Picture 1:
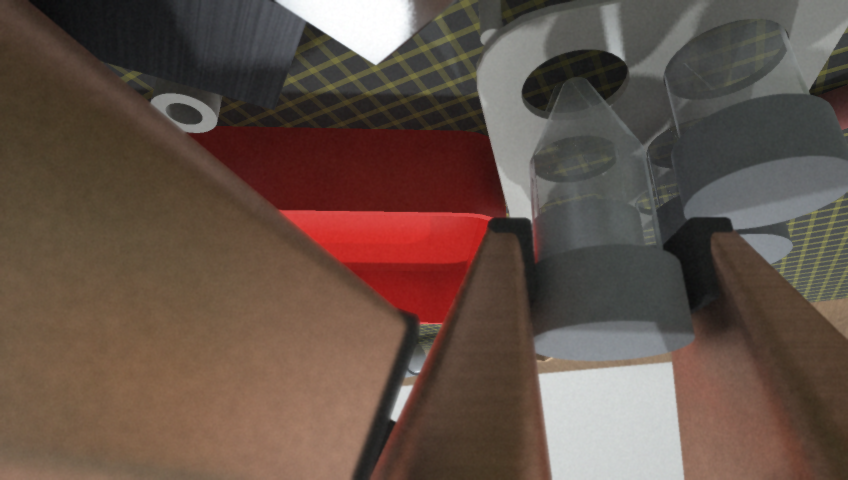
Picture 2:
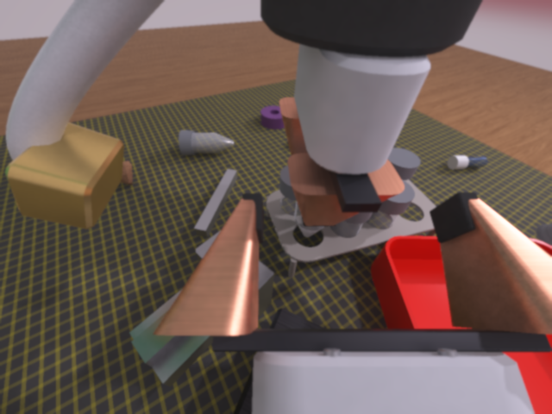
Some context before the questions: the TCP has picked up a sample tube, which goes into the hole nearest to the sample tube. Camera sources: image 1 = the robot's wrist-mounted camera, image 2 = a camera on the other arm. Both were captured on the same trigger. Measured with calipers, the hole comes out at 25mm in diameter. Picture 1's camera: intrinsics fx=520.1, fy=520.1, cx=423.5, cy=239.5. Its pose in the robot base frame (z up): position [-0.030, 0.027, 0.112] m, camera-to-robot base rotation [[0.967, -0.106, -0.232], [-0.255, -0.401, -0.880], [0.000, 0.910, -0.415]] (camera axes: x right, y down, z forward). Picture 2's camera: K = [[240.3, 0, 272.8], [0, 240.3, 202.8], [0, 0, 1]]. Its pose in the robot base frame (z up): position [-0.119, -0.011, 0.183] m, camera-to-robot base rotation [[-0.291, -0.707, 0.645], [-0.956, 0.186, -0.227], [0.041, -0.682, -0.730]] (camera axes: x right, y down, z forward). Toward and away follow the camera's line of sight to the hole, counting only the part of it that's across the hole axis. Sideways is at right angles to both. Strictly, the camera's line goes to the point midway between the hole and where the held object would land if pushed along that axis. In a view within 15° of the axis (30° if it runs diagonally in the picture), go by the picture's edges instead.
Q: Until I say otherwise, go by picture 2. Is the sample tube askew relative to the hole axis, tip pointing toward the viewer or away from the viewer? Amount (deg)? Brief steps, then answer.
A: If it were straight, the sample tube would be seen about 37° from end-on
It's seen about 35° from end-on
Its back end leans 37 - 35 = 2° toward the viewer, so its tip points away from the viewer
Answer: Away, 2°
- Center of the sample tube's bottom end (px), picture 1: (575, 86)
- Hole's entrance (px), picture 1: (574, 88)
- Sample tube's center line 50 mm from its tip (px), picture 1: (600, 284)
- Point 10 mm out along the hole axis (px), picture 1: (579, 122)
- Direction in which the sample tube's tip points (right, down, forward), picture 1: [0.03, -0.90, 0.43]
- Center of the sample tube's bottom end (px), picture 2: (307, 233)
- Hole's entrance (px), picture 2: (308, 234)
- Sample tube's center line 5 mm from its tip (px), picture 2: (307, 230)
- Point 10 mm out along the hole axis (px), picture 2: (310, 226)
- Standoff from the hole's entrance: 0.2 mm
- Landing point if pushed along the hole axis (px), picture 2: (307, 234)
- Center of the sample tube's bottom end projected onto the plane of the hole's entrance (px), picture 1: (575, 85)
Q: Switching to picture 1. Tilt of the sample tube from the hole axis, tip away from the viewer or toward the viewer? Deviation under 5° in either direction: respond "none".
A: none
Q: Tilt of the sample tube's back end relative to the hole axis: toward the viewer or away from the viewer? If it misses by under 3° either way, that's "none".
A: none
